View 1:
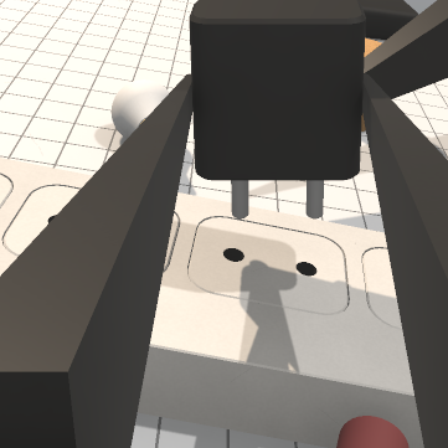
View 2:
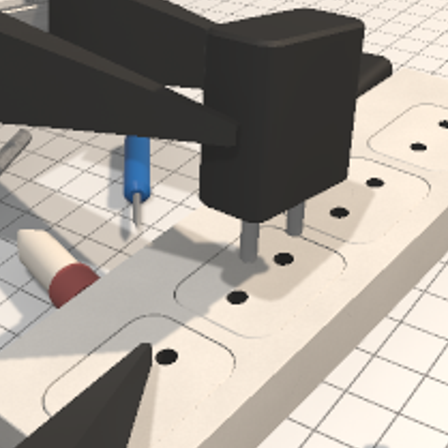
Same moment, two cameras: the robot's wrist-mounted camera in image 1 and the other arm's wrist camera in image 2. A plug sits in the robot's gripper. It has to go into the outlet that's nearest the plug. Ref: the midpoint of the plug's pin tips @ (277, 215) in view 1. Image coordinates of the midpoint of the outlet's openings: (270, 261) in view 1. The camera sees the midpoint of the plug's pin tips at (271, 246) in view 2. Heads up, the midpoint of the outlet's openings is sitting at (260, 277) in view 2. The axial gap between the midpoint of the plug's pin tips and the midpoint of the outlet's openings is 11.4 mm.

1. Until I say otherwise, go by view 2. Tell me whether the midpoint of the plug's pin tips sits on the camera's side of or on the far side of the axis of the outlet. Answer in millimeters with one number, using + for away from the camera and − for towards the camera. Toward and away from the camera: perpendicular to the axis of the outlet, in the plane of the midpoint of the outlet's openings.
-2

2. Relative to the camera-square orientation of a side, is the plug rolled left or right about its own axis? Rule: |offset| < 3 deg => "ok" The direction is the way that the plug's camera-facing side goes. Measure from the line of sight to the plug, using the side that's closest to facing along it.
Left

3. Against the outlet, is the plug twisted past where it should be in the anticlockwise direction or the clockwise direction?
anticlockwise

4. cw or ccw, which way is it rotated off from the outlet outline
ccw

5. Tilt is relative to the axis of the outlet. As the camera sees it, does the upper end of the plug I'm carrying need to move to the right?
No

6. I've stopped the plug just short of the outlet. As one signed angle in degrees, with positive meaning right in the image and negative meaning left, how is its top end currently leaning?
7°

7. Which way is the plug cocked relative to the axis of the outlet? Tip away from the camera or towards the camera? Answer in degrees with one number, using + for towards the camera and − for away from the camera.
9

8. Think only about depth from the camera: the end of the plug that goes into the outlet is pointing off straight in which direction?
Toward the camera
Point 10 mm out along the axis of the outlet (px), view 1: (278, 228)
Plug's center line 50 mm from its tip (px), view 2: (288, 48)
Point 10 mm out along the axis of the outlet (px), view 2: (258, 246)
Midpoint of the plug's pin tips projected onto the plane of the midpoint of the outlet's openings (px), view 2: (274, 282)
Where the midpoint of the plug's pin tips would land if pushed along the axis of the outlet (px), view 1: (268, 252)
